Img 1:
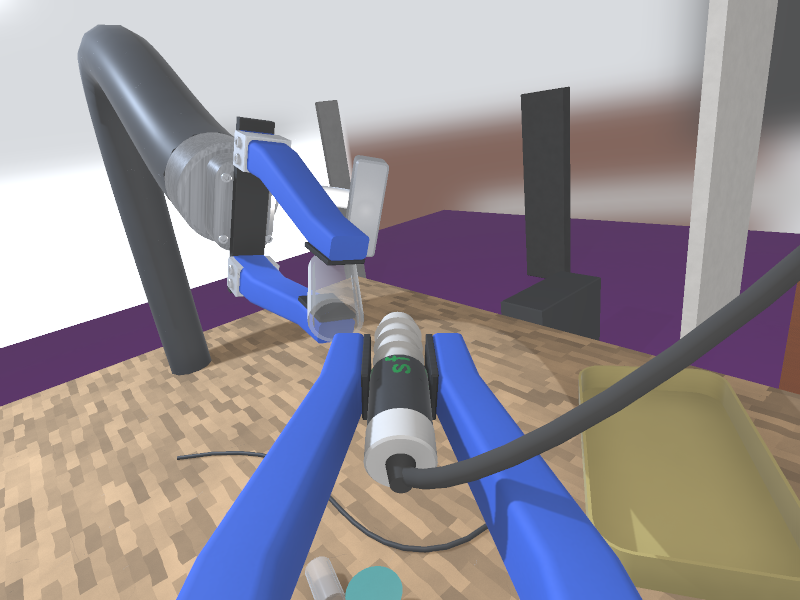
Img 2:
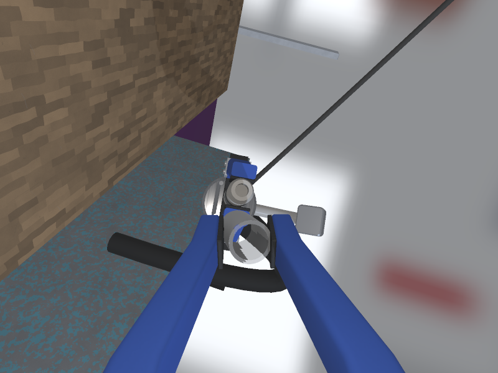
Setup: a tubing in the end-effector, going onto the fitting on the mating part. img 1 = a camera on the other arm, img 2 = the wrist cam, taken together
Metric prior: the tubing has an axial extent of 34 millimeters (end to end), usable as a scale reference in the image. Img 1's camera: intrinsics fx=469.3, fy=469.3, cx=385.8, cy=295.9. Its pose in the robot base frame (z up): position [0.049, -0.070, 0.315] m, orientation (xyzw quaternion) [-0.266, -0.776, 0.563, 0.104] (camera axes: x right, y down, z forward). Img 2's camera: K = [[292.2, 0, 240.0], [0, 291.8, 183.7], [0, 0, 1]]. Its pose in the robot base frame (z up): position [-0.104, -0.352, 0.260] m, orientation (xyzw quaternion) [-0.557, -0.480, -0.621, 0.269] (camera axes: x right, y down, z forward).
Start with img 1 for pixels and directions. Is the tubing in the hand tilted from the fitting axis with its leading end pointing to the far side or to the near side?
Far side

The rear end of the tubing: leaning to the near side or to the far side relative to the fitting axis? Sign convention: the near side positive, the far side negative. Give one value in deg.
7
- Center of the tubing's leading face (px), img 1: (336, 321)
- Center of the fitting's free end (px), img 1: (397, 327)
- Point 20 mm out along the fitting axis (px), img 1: (397, 299)
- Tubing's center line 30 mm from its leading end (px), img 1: (332, 275)
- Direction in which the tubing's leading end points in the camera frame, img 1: [0.13, 0.58, -0.81]
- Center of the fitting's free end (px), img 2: (241, 190)
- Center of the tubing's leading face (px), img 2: (237, 227)
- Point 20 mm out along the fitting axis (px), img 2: (245, 186)
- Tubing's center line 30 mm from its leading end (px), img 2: (248, 240)
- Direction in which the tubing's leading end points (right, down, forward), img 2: [-0.19, -0.04, 0.98]
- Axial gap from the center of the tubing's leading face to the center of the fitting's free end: 3 mm
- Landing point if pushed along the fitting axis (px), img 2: (236, 227)
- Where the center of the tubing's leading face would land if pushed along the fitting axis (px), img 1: (335, 325)

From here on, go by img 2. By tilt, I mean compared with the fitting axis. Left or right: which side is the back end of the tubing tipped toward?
Right

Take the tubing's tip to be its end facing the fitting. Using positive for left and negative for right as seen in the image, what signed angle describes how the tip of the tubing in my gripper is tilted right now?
6°
